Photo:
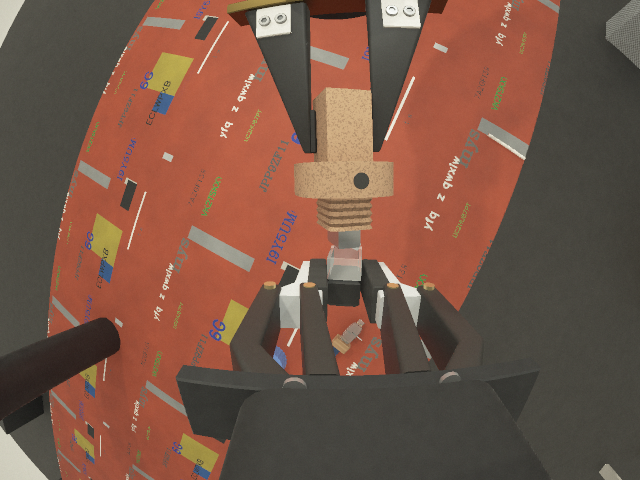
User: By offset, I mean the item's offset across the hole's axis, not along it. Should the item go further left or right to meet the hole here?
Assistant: right
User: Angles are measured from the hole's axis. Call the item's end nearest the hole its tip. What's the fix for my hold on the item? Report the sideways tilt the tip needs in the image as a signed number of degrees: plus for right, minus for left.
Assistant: -2.5°
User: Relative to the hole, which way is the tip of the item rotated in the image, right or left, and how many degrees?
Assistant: Right, 2.5 degrees
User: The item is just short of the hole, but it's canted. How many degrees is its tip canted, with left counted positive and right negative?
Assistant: -2.5°
